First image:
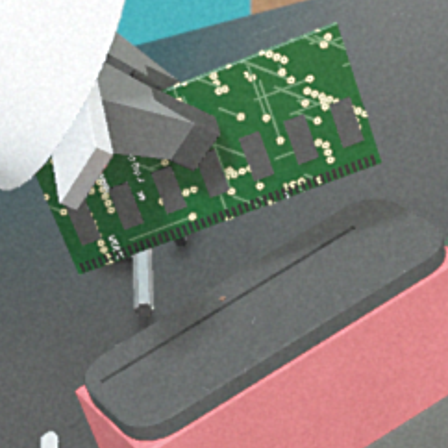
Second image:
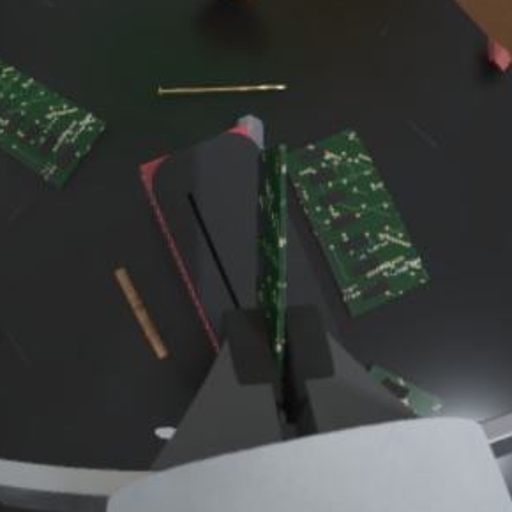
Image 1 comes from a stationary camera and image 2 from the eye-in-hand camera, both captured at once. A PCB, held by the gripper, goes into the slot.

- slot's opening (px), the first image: x=228, y=303
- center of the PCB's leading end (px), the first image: x=227, y=219
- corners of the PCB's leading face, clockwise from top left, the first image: x=86, y=270, x=372, y=164, x=373, y=166, x=86, y=272
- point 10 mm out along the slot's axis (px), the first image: x=220, y=279
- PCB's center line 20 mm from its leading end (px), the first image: x=206, y=165
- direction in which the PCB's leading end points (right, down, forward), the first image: [0.40, 0.77, 0.49]
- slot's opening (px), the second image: x=238, y=309
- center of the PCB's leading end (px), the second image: x=258, y=304
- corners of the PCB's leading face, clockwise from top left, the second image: x=257, y=163, x=262, y=163, x=255, y=430, x=250, y=430
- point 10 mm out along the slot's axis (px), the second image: x=243, y=314
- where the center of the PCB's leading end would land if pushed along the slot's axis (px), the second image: x=240, y=290
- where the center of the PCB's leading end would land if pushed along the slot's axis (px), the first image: x=252, y=297
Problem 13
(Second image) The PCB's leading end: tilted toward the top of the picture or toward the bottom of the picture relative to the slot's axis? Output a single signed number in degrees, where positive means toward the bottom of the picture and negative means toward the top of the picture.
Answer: -2
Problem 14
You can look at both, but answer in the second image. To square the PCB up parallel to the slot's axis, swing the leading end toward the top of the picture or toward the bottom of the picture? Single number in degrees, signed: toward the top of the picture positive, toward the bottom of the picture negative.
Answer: -2
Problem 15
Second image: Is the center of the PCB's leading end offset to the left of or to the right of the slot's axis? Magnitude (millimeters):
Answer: right, 0.8 mm
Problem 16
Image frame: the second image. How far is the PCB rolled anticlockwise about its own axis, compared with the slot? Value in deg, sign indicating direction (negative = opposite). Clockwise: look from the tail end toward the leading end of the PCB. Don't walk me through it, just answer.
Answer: -23
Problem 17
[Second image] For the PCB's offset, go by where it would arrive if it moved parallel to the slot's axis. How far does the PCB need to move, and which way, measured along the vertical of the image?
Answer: 7.6 mm toward the bottom
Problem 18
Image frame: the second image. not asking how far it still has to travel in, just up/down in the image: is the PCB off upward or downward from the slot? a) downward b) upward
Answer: b
